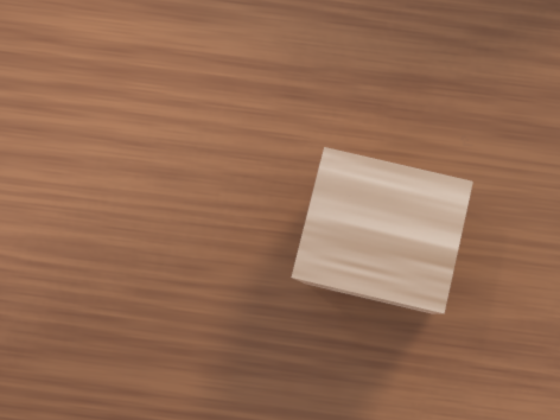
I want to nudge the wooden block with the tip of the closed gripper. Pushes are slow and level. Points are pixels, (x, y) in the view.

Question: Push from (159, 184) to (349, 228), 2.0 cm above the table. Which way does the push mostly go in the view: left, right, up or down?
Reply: right

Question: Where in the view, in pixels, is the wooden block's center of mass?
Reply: (382, 236)

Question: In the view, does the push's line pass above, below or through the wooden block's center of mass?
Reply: Through it

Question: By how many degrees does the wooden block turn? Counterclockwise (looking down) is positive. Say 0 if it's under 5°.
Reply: 0
